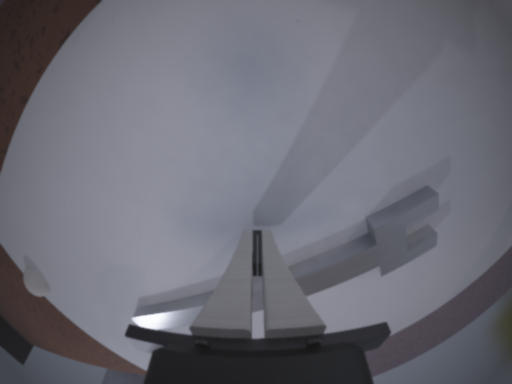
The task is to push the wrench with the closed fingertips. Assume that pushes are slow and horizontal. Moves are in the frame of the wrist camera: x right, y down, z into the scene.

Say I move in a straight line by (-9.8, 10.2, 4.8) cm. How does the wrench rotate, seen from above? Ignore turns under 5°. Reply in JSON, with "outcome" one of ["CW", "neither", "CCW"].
{"outcome": "CCW"}

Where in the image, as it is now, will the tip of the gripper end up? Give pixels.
(155, 323)
